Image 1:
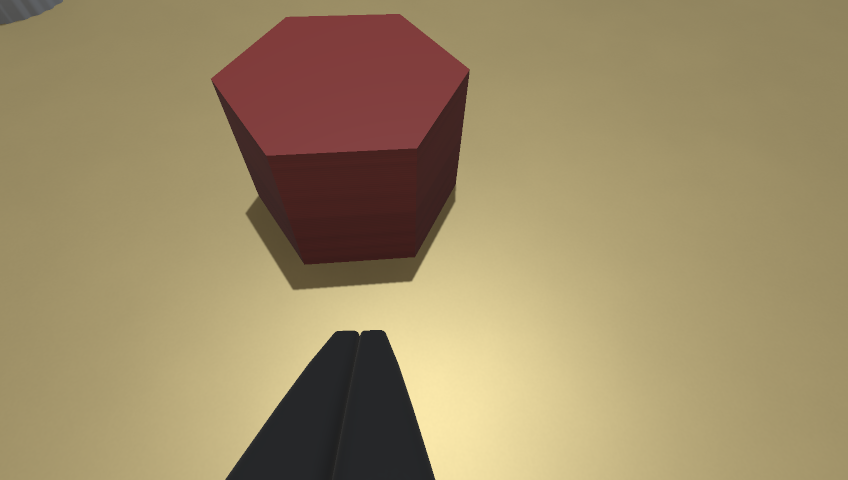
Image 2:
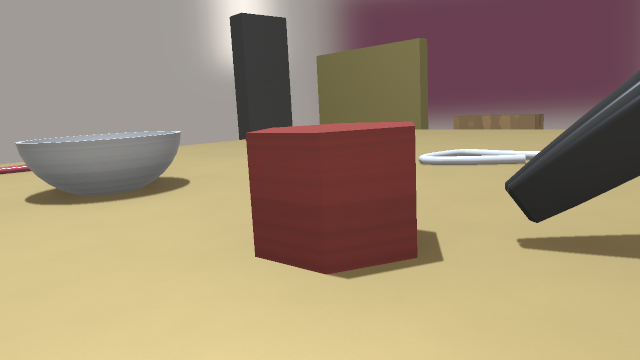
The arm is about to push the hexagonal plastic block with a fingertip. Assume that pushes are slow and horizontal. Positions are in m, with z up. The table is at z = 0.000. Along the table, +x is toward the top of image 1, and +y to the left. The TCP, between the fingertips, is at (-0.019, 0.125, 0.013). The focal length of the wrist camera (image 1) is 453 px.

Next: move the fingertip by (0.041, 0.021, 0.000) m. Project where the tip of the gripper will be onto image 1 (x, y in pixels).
(294, 210)

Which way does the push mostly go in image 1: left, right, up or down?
up

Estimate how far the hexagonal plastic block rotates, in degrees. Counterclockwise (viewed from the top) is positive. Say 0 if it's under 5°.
-15

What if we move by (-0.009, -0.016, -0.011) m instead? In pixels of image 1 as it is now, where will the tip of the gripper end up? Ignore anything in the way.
(431, 414)
